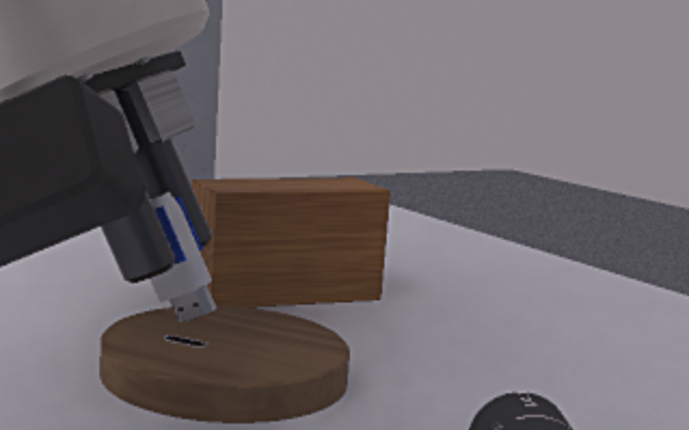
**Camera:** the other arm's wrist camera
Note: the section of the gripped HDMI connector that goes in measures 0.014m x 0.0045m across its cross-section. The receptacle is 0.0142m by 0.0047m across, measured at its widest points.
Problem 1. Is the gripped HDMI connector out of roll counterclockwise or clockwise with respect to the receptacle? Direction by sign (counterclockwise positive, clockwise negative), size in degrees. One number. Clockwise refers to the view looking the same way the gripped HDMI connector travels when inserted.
0.0
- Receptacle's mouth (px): (184,341)
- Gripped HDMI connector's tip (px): (196,316)
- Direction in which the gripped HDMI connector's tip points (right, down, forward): [0.39, 0.91, 0.14]
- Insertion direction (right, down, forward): [-0.05, 0.97, 0.24]
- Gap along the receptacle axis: 8.4 mm
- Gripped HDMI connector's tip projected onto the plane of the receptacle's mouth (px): (195,341)
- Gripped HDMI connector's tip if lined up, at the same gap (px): (185,316)
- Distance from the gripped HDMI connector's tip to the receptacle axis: 3.5 mm
